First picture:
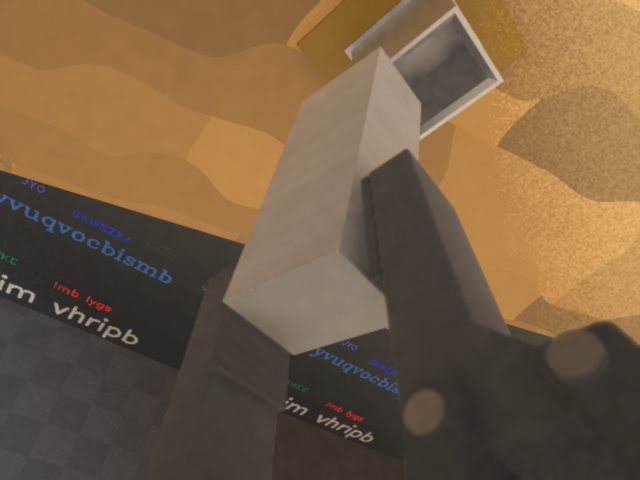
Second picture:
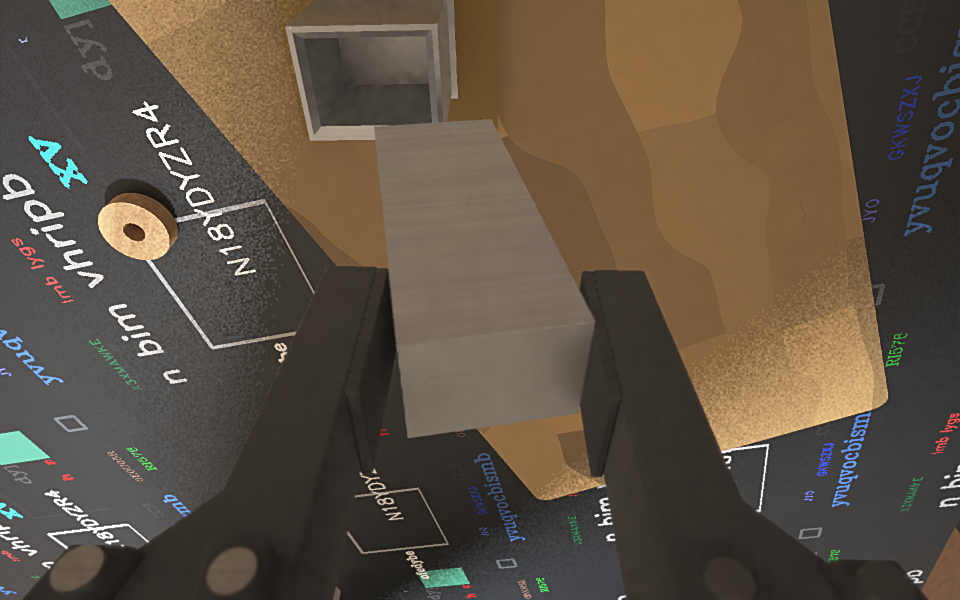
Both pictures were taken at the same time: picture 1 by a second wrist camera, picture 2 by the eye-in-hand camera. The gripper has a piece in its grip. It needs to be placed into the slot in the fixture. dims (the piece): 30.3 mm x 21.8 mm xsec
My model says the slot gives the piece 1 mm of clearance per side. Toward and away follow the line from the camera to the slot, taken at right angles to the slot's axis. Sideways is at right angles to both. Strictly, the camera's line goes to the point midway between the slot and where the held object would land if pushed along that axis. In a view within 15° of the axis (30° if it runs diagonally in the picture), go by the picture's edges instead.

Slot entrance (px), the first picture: [429, 84]
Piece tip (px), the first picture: [360, 102]
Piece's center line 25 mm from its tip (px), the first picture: [350, 147]
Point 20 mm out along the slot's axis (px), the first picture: [439, 108]
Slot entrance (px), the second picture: [369, 85]
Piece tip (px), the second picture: [435, 161]
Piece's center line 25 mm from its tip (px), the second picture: [448, 208]
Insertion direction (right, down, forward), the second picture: [0.02, -0.63, 0.78]
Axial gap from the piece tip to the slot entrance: 15.1 mm
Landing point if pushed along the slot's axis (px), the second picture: [439, 139]
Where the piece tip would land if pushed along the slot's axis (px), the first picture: [358, 84]

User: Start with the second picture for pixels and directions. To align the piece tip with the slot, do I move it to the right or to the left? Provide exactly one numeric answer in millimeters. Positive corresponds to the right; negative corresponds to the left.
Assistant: -22.8

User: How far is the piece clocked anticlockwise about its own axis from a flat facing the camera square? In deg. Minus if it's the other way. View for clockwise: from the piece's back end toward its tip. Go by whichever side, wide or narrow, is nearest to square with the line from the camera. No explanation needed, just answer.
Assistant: -12.0

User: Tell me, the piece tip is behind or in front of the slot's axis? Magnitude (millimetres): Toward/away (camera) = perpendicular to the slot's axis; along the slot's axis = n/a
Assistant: 7.3 mm behind

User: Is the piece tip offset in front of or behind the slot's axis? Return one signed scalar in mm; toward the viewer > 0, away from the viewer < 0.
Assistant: -7.3

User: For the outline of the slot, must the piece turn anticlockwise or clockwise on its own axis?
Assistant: Anticlockwise

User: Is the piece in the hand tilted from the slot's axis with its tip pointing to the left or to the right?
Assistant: Left

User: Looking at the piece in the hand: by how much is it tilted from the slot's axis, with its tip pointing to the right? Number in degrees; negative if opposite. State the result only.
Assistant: -10.8

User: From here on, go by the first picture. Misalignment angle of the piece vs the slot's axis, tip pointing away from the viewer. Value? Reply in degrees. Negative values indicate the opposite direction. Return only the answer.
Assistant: -3.1

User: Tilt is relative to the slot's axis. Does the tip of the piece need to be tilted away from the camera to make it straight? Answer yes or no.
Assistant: yes

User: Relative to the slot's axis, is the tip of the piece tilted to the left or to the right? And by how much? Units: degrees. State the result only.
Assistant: 11.0° right

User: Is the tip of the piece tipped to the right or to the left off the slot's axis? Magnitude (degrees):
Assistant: 11.0° right
